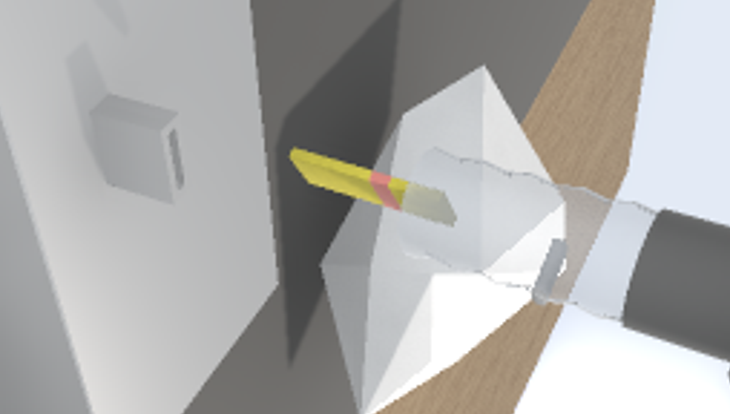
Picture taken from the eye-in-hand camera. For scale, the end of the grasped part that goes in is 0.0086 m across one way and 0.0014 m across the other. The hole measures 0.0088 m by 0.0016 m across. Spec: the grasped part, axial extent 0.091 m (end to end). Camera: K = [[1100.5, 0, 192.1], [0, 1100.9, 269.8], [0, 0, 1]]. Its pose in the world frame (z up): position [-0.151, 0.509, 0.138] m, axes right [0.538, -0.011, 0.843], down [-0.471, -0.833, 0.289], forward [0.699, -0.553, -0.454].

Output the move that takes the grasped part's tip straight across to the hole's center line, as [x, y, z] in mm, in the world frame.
[-10.3, 2.3, 0.0]
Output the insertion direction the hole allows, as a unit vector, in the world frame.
[0.00, 0.00, -1.00]
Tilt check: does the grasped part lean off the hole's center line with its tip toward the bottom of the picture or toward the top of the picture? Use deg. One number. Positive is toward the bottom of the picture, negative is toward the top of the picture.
-1
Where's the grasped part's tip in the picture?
(301, 165)
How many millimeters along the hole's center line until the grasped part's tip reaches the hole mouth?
11.6 mm
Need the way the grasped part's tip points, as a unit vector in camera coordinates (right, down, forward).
[-0.83, -0.31, 0.47]
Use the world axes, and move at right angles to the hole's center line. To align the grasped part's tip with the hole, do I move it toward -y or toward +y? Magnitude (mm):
2.3 mm +y
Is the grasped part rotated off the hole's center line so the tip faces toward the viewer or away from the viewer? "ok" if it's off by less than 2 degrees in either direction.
ok
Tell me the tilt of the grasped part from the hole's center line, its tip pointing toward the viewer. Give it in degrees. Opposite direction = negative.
-1
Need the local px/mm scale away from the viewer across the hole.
4.1
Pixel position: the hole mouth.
(176, 159)
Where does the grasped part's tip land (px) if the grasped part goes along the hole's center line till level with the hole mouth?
(221, 143)
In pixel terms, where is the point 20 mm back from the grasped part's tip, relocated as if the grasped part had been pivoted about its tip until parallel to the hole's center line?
(455, 208)
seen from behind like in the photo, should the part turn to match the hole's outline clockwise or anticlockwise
clockwise
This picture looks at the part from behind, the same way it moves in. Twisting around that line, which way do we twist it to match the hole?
Clockwise.
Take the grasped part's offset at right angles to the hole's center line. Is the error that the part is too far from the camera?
Yes
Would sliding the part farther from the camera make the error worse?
Yes
